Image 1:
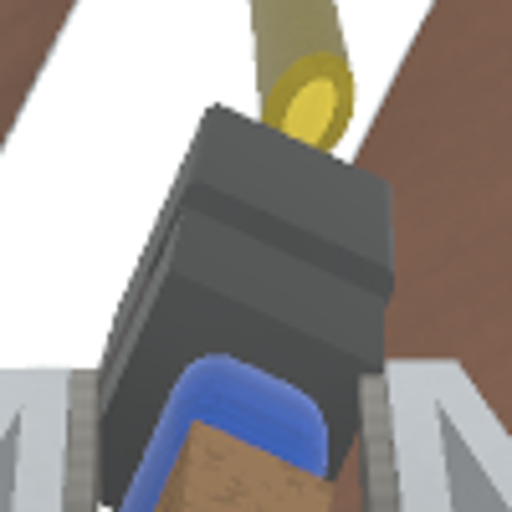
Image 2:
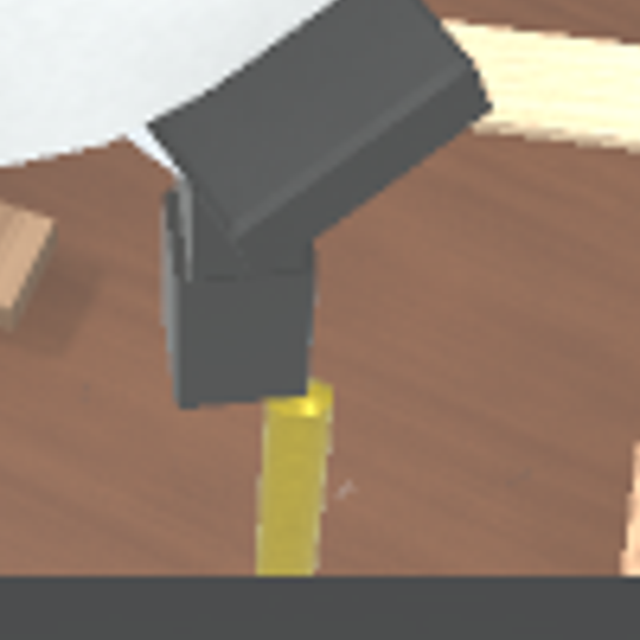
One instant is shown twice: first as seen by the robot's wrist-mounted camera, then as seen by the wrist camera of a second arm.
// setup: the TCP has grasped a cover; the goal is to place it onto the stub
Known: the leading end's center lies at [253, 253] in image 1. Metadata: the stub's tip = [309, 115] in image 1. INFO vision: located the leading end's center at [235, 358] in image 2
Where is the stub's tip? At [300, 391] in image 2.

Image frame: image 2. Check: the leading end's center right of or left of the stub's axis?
Left
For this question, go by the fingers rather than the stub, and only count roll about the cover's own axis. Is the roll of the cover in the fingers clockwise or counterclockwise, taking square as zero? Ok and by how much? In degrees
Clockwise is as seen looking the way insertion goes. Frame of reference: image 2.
Clockwise, 25 degrees
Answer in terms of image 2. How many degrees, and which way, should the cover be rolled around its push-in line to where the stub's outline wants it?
3° clockwise.
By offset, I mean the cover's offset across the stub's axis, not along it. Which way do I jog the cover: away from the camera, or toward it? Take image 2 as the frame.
away
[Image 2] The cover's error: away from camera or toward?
Toward the camera.
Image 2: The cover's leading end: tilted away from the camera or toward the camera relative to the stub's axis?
Toward
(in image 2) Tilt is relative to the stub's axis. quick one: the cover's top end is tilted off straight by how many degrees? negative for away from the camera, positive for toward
-3°
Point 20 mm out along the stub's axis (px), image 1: [323, 205]
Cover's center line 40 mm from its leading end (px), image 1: [219, 486]
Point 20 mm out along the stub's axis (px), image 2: [310, 278]
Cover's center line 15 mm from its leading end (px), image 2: [238, 263]
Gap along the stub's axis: 6 mm
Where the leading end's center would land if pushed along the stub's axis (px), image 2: [234, 393]
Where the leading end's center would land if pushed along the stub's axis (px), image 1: [250, 222]
